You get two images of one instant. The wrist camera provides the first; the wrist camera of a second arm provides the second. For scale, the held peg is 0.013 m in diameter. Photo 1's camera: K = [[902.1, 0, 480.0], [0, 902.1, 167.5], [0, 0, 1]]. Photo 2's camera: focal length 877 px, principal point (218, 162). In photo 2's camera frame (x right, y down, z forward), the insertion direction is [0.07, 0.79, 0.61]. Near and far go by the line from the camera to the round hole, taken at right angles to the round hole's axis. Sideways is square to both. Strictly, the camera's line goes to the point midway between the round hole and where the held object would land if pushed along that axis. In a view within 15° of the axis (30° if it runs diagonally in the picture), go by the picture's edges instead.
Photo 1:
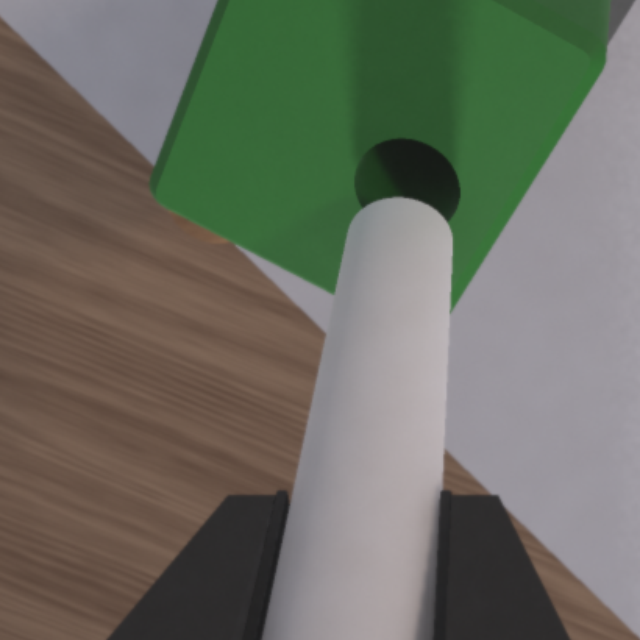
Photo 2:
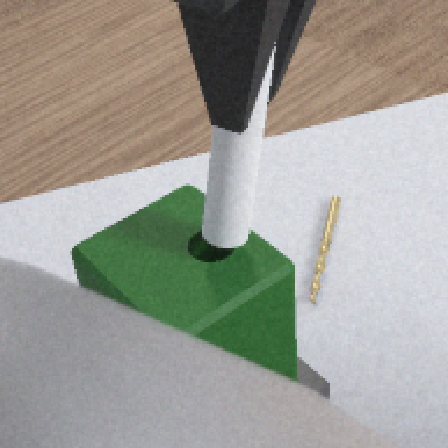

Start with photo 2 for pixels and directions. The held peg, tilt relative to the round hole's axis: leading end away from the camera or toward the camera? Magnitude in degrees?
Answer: 4 deg toward
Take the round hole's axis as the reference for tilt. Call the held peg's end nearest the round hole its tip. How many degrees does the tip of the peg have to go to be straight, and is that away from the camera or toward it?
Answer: 4°, away from the camera
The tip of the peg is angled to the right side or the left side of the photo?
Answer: It is angled to the left side.
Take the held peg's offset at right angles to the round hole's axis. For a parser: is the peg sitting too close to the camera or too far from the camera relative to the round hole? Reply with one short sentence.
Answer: It is too close to the camera.
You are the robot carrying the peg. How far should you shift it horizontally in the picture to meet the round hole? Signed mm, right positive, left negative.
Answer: -3.9 mm
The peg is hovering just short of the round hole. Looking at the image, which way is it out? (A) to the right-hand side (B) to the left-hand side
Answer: A
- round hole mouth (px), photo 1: (406, 188)
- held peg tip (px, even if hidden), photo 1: (400, 235)
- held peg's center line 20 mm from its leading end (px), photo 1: (386, 348)
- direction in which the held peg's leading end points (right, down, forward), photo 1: [0.00, -0.53, 0.85]
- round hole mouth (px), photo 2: (211, 245)
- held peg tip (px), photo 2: (224, 236)
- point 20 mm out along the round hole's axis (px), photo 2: (205, 190)
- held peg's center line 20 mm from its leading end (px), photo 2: (232, 176)
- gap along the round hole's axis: 4.5 mm
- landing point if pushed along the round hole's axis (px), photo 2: (226, 248)
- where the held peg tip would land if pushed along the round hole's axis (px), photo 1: (408, 218)
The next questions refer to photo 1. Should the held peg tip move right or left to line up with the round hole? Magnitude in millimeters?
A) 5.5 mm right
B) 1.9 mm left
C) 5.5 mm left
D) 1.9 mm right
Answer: B
